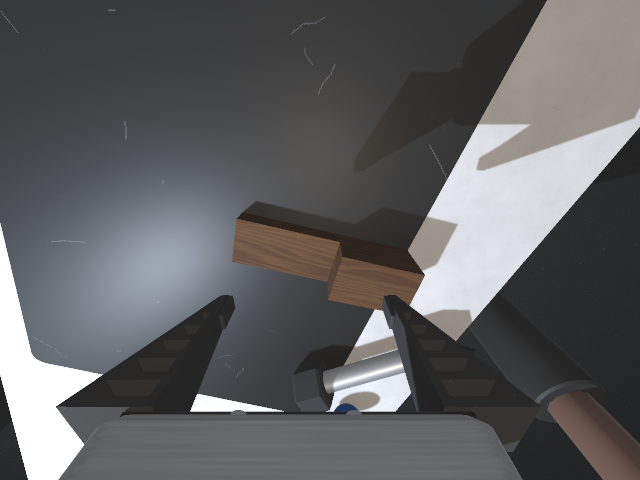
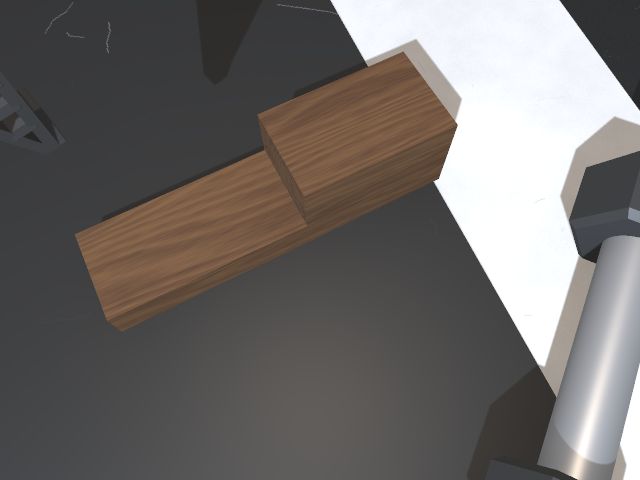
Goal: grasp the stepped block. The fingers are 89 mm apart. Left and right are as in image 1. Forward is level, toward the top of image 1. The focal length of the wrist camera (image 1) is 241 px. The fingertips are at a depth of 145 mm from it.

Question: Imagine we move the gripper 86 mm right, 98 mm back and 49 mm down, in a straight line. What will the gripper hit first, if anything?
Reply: Nothing

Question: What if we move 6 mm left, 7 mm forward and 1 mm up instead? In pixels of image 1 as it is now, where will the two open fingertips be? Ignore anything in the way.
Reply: (221, 293) and (374, 293)

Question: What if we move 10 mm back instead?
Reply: (237, 314) and (380, 314)
